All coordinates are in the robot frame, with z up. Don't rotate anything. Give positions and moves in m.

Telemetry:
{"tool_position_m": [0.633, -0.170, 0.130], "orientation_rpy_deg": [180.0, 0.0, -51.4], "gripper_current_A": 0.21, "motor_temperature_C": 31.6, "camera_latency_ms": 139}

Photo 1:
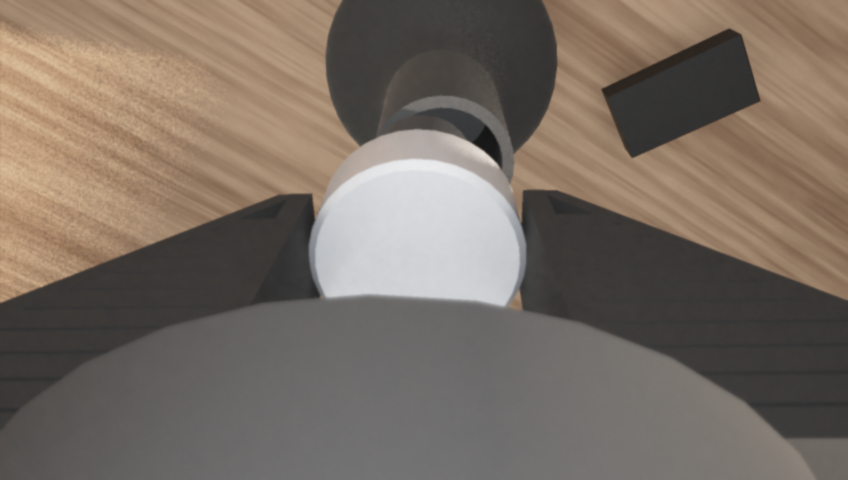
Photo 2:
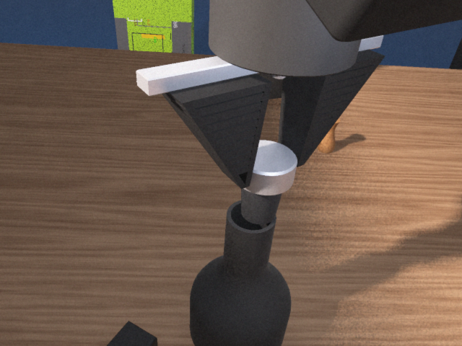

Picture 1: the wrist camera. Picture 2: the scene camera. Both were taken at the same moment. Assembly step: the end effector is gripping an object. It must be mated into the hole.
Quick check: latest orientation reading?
[180.0, 0.0, -51.4]
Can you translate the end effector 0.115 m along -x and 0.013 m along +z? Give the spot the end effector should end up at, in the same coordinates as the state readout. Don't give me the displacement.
[0.518, -0.170, 0.143]
